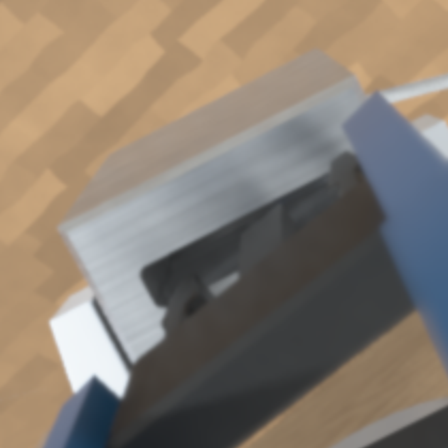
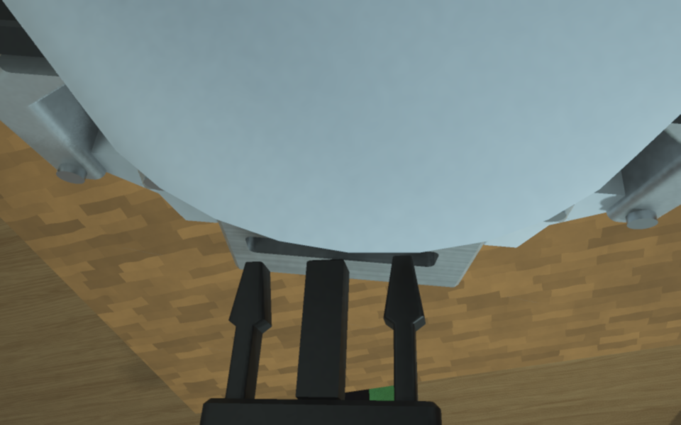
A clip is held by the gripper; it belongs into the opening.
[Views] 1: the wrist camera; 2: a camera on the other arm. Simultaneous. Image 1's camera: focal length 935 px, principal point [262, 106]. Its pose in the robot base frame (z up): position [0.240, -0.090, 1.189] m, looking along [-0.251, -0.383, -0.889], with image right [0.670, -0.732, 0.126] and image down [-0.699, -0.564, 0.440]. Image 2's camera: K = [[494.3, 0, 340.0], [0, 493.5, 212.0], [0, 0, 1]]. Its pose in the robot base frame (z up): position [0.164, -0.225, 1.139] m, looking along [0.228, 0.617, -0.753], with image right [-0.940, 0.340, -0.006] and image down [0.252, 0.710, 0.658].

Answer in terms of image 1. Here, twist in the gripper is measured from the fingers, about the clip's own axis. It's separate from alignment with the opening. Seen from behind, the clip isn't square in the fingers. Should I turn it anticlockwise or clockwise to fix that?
anticlockwise
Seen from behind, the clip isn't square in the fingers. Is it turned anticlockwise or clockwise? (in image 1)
clockwise
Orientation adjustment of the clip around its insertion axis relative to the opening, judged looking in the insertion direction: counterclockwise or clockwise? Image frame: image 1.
clockwise
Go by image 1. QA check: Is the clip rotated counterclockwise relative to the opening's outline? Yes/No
Yes
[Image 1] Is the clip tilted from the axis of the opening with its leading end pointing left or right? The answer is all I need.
right
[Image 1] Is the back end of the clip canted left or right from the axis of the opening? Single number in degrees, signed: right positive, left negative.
-2
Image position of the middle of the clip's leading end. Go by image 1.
[273, 233]
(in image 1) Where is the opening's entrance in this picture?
[258, 234]
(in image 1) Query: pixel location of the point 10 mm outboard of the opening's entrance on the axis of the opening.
[260, 252]
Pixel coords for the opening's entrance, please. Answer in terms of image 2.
[341, 252]
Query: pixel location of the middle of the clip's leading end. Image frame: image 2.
[328, 264]
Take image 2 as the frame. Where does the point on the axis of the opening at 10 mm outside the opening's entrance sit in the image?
[337, 298]
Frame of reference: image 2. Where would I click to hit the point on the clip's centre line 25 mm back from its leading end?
[320, 393]
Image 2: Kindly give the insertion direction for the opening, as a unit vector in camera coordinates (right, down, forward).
[0.08, -0.87, 0.49]
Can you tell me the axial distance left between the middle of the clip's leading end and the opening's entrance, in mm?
3 mm
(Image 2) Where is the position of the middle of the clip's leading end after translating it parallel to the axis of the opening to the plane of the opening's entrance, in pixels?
[330, 251]
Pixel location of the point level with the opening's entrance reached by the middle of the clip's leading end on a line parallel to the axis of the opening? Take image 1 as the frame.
[272, 228]
